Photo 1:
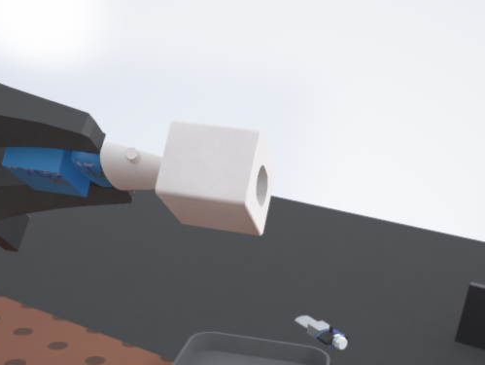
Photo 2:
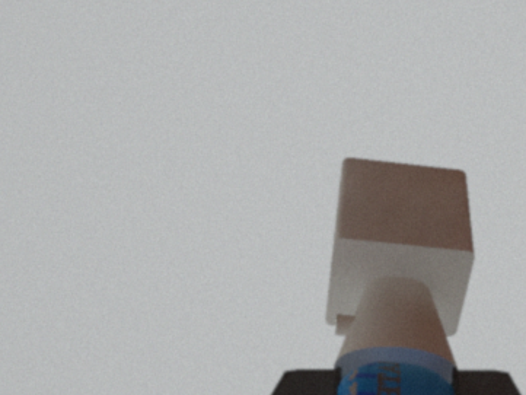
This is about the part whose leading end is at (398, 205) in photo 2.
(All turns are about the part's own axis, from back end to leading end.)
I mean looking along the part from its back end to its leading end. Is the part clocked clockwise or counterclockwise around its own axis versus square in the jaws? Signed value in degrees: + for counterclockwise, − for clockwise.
-7.1
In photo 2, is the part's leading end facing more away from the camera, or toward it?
away
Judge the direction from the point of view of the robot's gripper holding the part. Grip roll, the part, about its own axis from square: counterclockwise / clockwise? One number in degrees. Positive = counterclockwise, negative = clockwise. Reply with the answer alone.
-7.1
